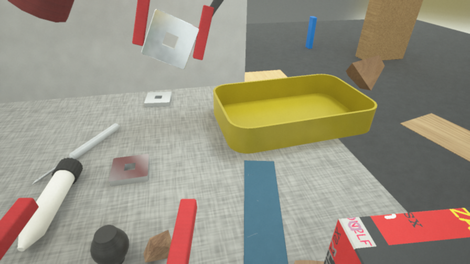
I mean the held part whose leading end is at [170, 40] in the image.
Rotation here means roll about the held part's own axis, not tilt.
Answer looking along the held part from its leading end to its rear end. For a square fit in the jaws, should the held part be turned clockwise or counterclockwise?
Counterclockwise
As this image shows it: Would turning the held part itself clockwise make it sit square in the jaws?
No
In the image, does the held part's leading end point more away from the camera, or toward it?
Toward
